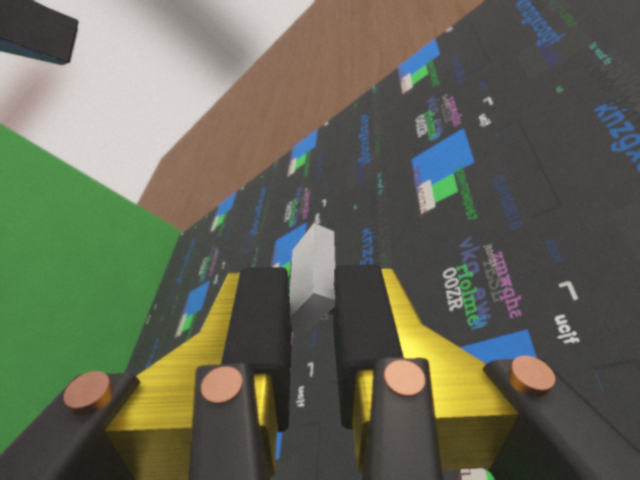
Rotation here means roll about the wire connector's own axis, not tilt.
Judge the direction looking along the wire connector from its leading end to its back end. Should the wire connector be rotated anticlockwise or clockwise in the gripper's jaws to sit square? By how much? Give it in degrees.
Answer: clockwise, 30°
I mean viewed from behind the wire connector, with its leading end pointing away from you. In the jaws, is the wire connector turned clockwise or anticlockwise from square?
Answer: clockwise
